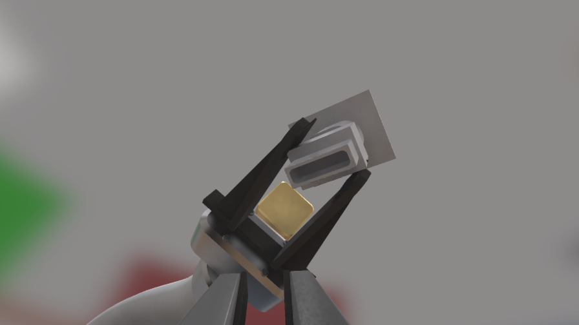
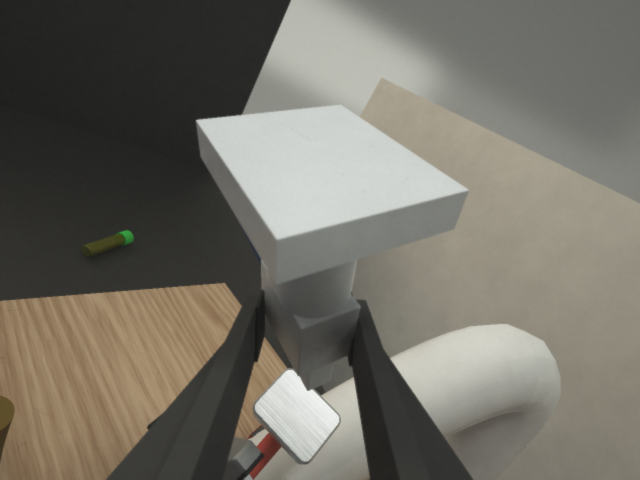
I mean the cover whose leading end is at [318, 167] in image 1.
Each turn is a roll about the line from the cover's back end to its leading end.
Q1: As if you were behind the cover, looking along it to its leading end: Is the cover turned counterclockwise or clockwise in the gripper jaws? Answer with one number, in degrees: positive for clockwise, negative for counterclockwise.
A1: -29

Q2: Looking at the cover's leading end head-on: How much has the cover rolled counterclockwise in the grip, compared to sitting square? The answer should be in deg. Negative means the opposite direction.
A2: -29

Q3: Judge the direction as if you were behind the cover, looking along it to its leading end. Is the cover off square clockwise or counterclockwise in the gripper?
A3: Counterclockwise

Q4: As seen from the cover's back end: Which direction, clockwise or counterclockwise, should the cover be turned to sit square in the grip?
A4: Clockwise
